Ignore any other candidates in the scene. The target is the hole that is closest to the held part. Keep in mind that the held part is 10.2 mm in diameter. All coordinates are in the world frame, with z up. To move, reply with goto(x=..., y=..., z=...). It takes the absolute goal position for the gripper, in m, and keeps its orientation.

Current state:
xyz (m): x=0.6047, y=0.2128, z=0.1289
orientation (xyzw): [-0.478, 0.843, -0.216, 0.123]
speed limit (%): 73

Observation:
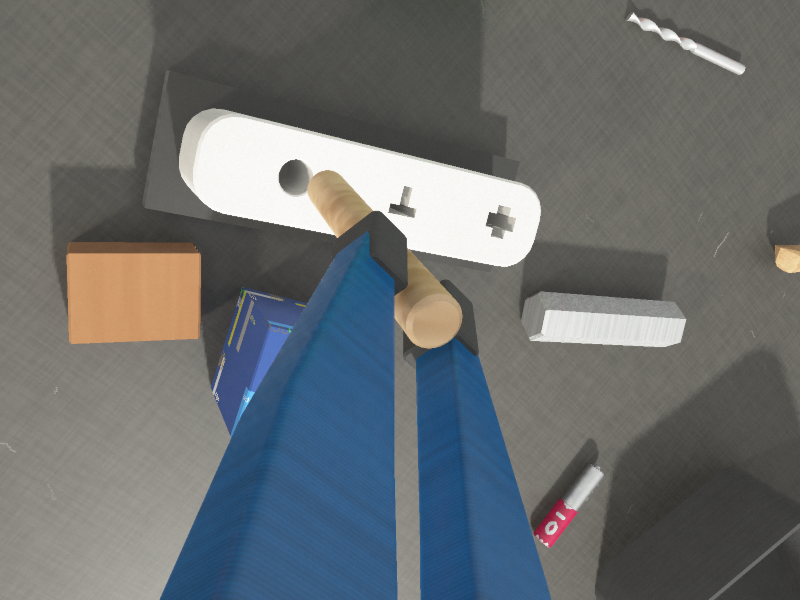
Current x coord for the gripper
0.6047
